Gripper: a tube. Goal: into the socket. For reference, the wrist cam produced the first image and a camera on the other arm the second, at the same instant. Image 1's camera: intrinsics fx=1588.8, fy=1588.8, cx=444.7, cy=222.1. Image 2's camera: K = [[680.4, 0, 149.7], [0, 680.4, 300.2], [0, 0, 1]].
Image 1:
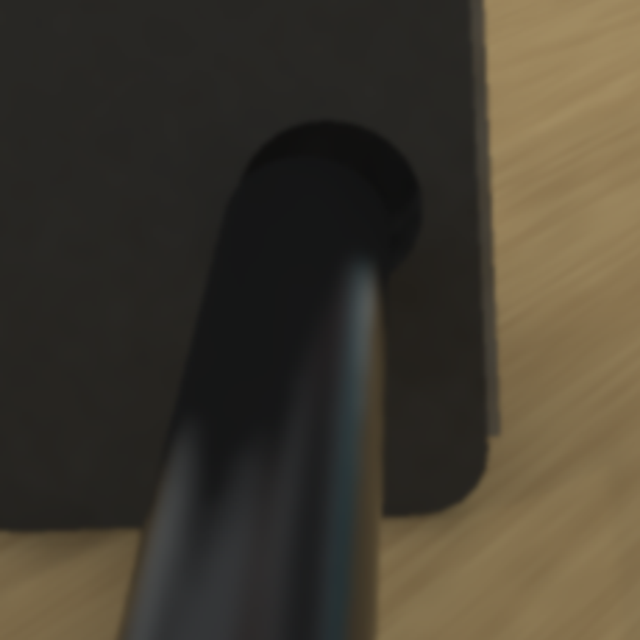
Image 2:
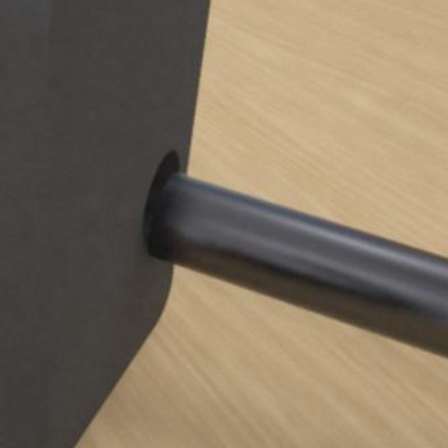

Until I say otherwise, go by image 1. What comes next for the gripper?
Tilt the tube's tail end 2.7° closer to the camera, pivoting on its tip. Move the tube 0.20 cm right and 0.26 cm closer to the camera. Then slide it straight in.
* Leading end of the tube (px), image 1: [306, 233]
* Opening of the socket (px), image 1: [329, 208]
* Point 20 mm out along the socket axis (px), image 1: [316, 288]
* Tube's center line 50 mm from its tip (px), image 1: [266, 516]
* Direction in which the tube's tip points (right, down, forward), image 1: [-0.02, -0.43, 0.90]
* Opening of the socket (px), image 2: [161, 198]
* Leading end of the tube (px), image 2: [164, 214]
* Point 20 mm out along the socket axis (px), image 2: [255, 224]
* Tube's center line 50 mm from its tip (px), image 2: [412, 296]
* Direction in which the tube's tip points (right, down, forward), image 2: [-0.92, -0.33, 0.21]
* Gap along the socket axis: 0.19 cm
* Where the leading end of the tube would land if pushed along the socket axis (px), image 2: [156, 212]
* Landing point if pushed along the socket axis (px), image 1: [307, 227]
